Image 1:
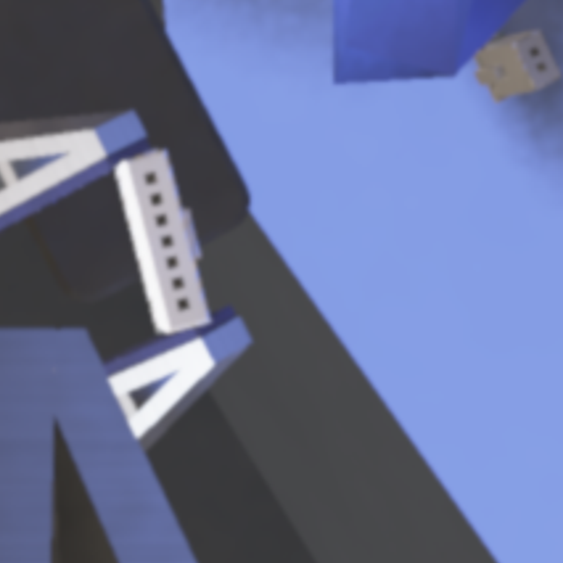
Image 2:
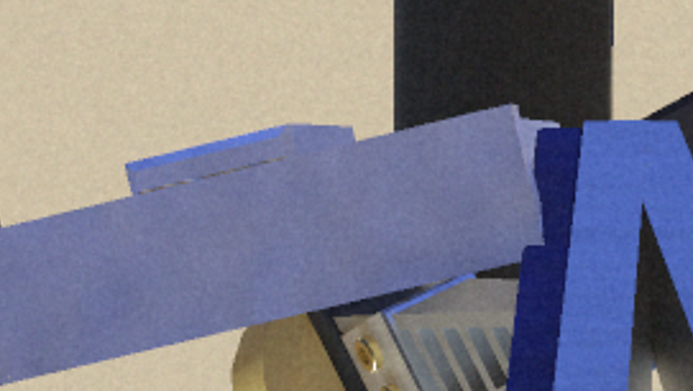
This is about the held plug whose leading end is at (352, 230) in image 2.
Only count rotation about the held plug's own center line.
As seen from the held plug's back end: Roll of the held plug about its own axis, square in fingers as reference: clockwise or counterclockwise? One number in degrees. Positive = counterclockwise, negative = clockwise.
13
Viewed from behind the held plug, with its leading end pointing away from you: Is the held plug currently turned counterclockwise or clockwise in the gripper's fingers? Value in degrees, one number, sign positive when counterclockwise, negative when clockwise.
13
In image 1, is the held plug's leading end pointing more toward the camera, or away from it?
toward
